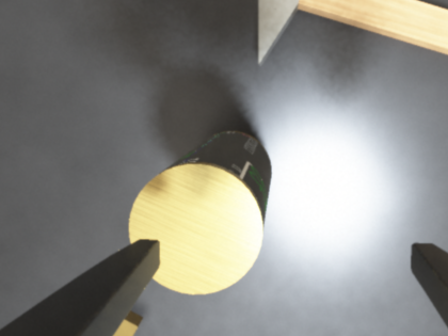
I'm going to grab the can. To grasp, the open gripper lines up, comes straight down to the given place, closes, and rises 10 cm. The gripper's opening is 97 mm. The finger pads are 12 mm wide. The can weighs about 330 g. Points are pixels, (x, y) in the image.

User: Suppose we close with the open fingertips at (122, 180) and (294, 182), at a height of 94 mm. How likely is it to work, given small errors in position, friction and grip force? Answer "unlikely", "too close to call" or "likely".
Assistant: too close to call
